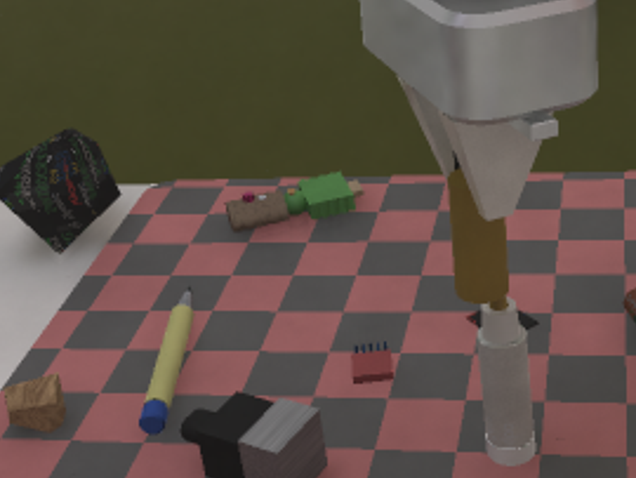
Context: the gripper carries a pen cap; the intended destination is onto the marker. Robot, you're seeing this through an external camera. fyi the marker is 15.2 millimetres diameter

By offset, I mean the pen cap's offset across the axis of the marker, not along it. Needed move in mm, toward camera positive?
-12 mm
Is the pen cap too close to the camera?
Yes.
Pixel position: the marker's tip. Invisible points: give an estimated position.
x=497, y=287
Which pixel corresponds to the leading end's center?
x=482, y=290
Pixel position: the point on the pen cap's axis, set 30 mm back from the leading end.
x=477, y=219
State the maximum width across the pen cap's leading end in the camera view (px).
54 px
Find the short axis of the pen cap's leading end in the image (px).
28 px
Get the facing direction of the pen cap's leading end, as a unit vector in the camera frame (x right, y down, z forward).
[0.09, 0.93, 0.37]
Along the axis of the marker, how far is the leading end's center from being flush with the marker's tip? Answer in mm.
7 mm
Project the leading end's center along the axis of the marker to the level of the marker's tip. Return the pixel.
x=483, y=305
